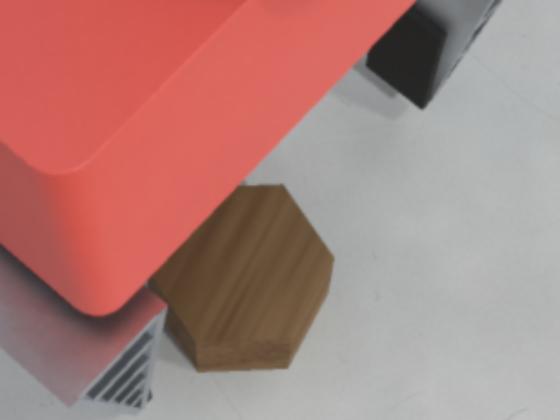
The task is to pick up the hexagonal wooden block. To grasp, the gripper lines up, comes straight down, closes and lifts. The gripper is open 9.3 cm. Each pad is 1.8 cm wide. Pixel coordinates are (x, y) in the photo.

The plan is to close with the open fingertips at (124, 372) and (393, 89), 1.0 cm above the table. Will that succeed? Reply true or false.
true
